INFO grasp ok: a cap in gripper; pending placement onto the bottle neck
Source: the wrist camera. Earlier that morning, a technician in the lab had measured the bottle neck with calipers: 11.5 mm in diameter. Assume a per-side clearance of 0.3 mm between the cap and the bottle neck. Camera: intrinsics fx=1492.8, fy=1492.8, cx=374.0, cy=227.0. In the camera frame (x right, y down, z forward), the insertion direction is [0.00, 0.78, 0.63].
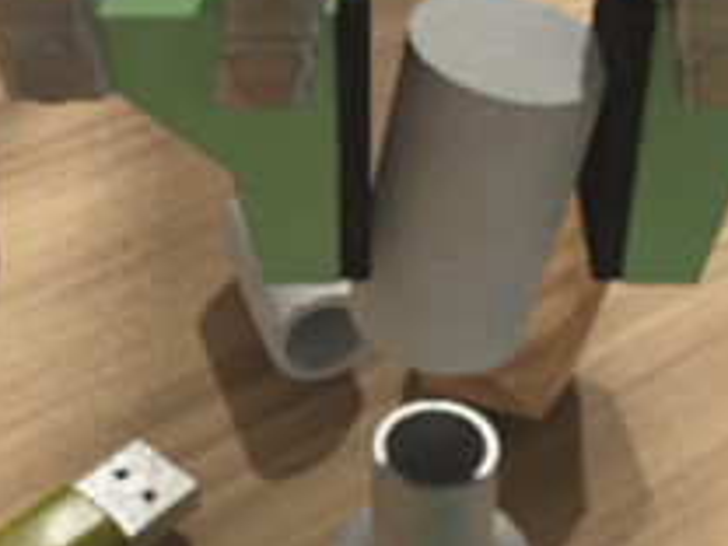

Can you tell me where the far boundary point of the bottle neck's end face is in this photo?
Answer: (437, 400)
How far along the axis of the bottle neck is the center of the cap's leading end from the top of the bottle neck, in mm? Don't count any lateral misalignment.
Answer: 11.0 mm
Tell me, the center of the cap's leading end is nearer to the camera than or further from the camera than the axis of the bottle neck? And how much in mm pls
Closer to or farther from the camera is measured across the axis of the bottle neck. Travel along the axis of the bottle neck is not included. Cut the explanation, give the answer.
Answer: Further, 5.5 mm
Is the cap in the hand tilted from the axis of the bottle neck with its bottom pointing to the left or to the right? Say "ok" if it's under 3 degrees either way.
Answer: Left
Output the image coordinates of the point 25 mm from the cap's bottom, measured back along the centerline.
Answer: (501, 77)
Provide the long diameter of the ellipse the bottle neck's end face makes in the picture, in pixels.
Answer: 128 px
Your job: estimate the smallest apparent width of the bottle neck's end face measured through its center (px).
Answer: 94 px
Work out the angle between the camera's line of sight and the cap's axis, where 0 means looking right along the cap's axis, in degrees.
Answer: 49 degrees
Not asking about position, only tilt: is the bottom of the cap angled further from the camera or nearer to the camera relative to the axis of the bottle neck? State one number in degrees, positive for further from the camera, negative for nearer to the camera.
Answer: -1
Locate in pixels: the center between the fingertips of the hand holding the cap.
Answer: (476, 231)
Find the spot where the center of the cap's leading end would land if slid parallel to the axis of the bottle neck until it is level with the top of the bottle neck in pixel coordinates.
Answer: (433, 401)
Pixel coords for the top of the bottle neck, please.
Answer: (435, 446)
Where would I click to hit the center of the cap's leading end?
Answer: (436, 313)
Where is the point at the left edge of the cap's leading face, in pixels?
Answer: (347, 297)
